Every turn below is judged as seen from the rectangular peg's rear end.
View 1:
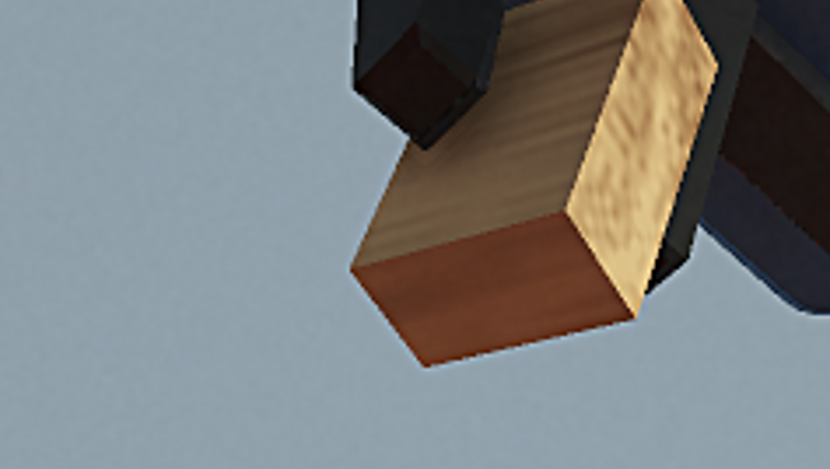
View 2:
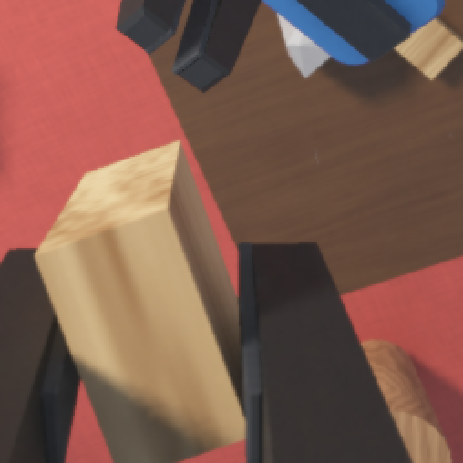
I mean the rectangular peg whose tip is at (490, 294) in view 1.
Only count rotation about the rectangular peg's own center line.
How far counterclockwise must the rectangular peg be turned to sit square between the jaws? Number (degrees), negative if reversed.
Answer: -19
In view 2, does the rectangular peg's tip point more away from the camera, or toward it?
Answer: Away
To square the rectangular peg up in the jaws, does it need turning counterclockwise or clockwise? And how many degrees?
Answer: Clockwise, 19°
